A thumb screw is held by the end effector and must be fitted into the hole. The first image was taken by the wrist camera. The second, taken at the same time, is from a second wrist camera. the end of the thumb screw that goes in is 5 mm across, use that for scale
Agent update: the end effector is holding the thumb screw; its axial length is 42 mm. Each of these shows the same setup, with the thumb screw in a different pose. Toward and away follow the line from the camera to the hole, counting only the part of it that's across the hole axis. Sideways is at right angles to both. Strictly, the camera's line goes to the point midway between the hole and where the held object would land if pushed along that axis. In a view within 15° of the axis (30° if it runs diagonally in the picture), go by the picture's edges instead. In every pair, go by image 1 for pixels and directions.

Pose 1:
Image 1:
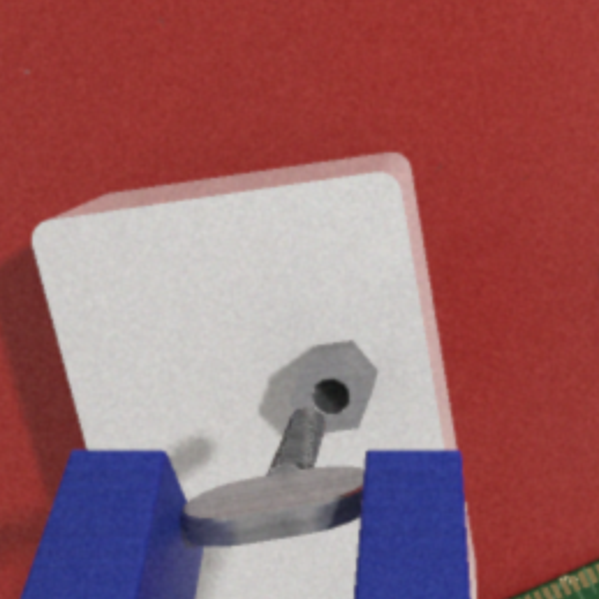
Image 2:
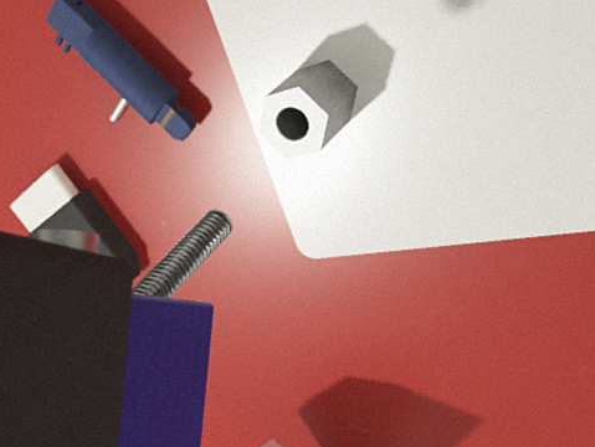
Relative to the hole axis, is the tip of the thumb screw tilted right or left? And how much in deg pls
left, 1 degree
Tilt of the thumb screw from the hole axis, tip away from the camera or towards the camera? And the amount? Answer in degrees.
away, 5 degrees

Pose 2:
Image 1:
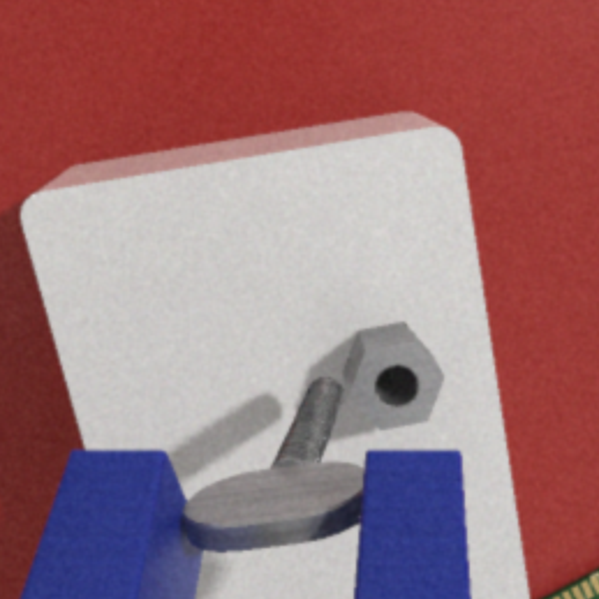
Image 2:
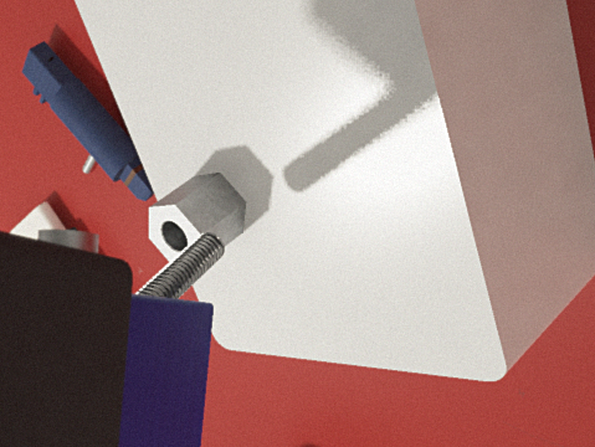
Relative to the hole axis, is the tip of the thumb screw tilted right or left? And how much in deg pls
right, 12 degrees

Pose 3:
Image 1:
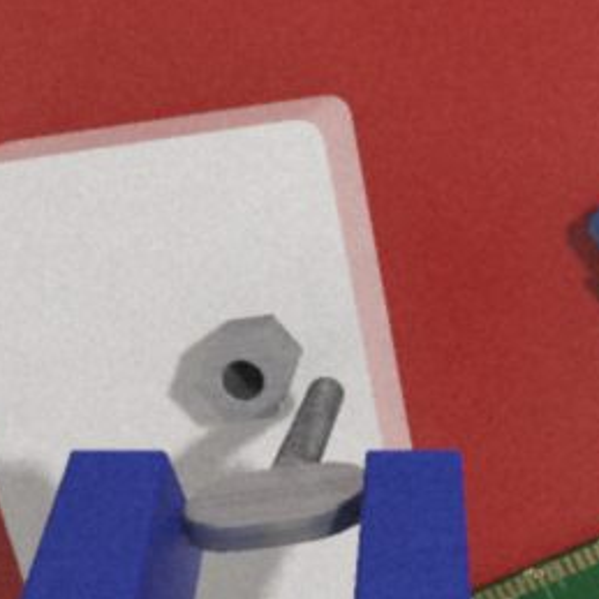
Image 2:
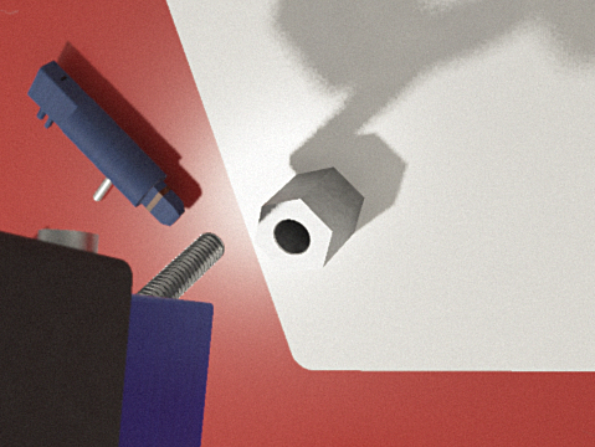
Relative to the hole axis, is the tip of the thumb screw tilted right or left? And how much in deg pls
right, 1 degree

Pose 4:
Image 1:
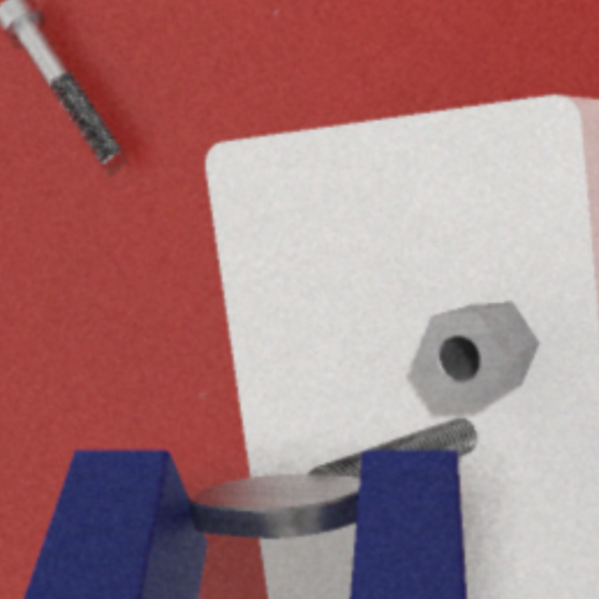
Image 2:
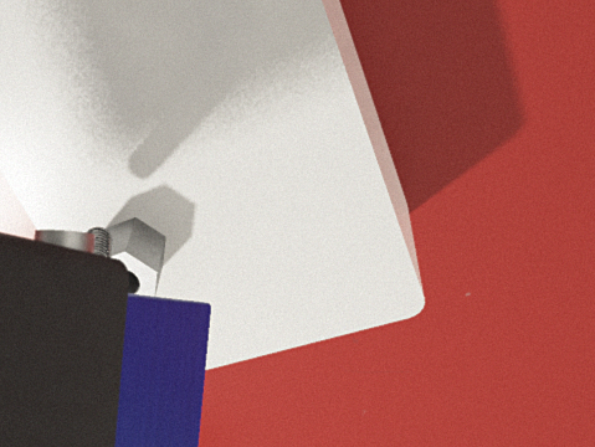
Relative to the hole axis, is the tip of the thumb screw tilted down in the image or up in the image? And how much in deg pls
down, 3 degrees
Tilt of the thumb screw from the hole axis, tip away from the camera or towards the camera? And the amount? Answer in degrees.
towards, 7 degrees

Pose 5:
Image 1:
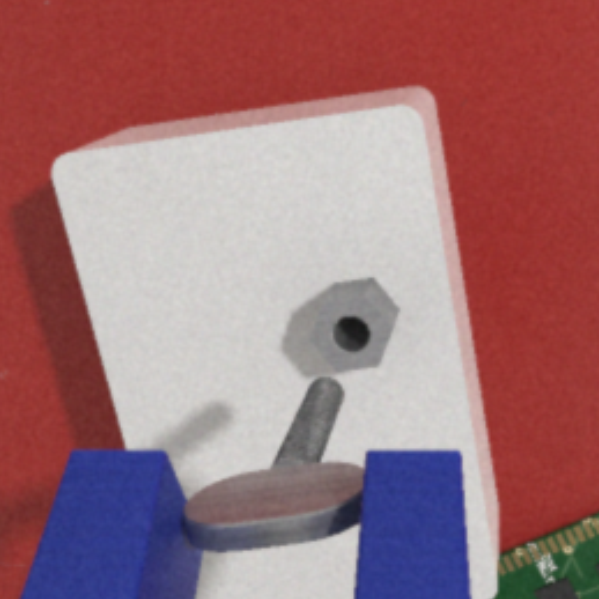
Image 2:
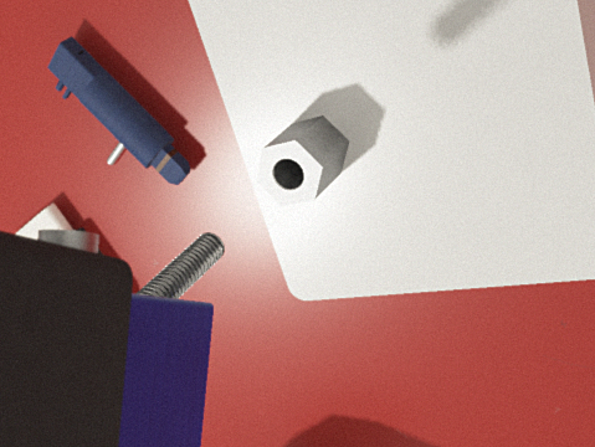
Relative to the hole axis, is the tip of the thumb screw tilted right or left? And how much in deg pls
0 degrees
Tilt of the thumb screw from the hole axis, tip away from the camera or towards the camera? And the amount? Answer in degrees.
0 degrees

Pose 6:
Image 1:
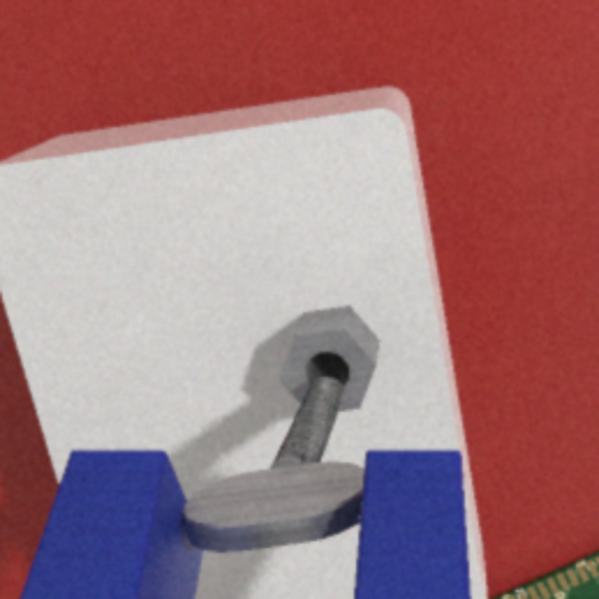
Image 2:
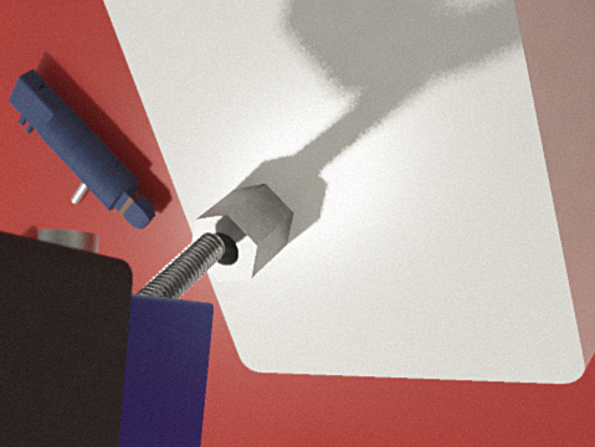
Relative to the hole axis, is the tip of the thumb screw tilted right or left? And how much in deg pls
right, 3 degrees
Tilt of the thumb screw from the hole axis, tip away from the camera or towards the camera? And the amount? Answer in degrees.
towards, 1 degree
